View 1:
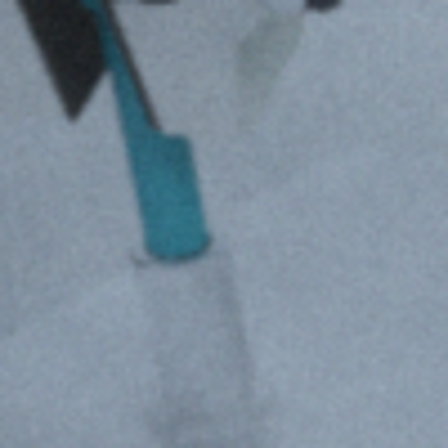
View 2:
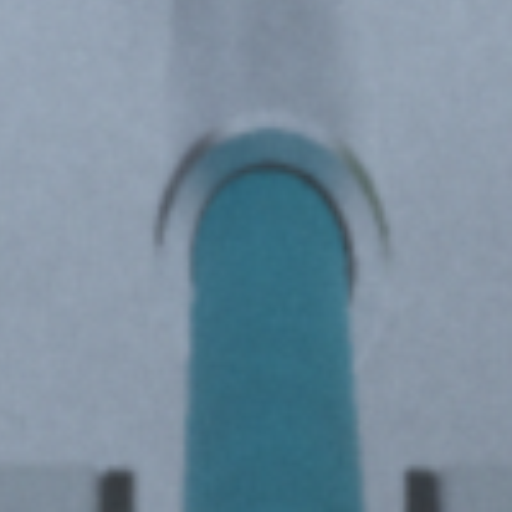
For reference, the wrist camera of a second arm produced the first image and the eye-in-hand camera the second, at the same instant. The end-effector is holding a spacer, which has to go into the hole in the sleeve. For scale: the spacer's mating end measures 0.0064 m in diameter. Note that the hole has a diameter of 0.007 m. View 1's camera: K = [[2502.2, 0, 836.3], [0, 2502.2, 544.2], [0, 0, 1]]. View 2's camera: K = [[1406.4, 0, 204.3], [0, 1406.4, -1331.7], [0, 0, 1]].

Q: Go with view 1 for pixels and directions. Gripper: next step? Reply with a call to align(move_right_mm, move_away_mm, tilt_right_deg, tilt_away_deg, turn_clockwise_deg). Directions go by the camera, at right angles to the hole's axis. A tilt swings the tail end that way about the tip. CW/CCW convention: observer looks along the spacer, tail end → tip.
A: align(0.1, -0.1, 0, 0, 0)
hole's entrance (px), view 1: [178, 243]
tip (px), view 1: [177, 241]
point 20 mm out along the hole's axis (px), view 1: [142, 63]
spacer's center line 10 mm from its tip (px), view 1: [159, 153]
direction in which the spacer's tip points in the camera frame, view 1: [0.02, 0.81, 0.59]
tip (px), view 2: [268, 265]
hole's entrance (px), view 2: [272, 265]
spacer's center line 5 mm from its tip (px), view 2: [270, 373]
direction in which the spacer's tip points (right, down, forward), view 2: [0.03, 0.27, 0.96]
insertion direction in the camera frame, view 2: [0.02, 0.26, 0.96]
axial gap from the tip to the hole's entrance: 0 mm
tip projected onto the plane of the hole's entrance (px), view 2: [268, 262]
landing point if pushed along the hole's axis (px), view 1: [177, 242]
